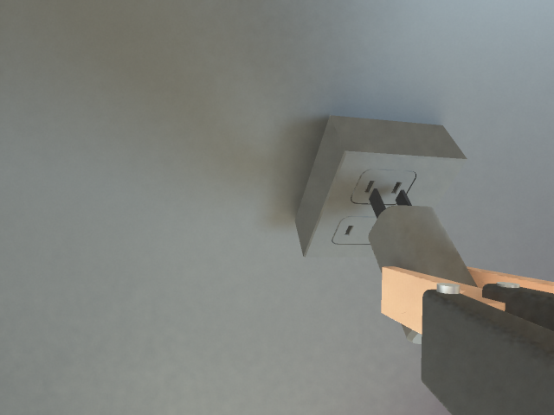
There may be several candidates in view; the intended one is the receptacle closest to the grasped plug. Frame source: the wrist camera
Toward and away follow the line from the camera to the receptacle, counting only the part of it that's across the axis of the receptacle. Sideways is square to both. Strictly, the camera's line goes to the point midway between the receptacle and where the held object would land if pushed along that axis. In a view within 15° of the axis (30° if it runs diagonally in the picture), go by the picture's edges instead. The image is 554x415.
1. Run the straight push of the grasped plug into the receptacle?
Yes. It's lined up and straight, so push it straight in.
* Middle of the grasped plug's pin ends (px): (386, 193)
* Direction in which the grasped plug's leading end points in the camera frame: [-0.15, -0.72, 0.68]
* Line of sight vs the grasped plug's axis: 50 deg
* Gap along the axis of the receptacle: 4 mm
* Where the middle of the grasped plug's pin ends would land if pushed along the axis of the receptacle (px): (383, 187)
